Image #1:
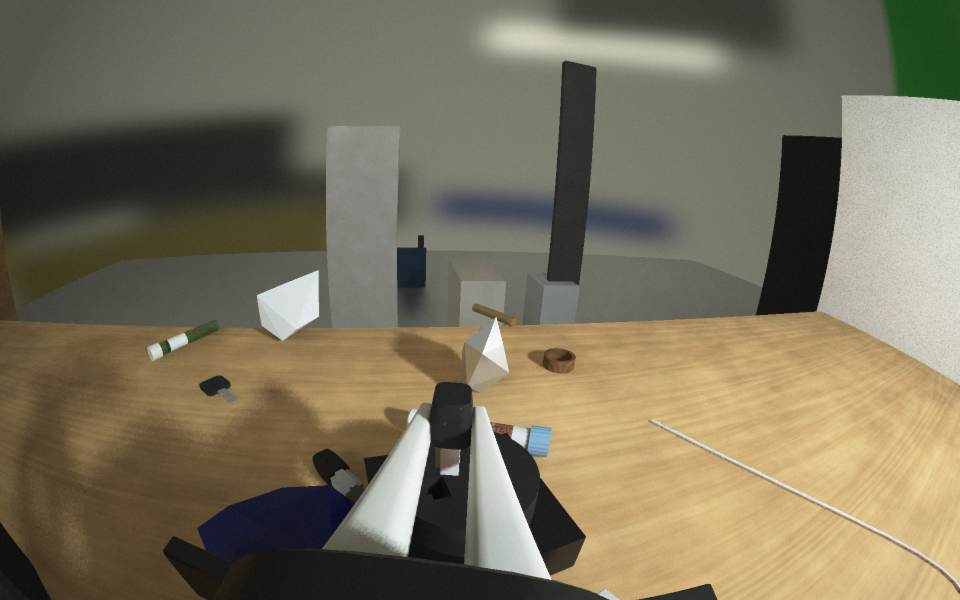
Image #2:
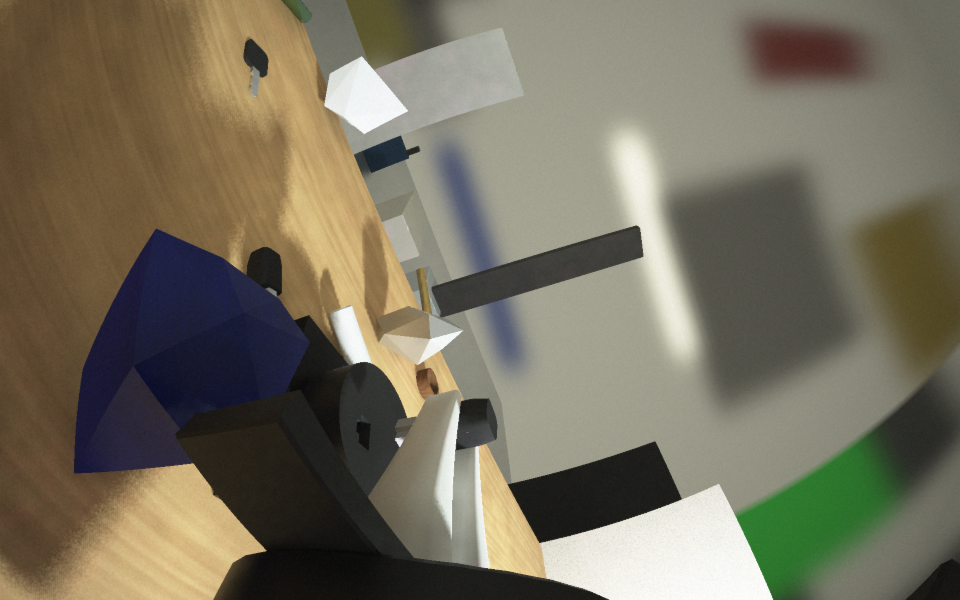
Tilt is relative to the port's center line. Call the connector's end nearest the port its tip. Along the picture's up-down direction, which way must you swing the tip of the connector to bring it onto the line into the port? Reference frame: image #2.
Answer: Downward

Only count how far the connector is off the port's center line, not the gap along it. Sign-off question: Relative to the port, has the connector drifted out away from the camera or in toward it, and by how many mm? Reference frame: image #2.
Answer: Out away from the camera, 3.1 mm

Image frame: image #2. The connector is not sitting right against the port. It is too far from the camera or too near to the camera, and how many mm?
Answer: Too far from the camera, by 3.1 mm.

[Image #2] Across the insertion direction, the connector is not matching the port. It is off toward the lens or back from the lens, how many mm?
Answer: Back from the lens, 3.1 mm.

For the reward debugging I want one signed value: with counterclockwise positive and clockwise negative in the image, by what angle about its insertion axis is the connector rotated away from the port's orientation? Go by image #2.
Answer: -23°

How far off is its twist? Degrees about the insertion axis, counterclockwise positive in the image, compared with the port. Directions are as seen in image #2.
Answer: -23

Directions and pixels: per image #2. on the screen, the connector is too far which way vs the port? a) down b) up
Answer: a

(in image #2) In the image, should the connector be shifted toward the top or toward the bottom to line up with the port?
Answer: Toward the top

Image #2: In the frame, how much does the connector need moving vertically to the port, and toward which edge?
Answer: 3.6 mm, toward the top edge

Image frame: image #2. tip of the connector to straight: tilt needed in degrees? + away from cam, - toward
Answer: -2°

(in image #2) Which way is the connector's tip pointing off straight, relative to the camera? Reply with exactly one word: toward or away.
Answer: away

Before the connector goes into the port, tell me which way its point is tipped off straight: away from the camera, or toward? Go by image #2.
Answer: Away
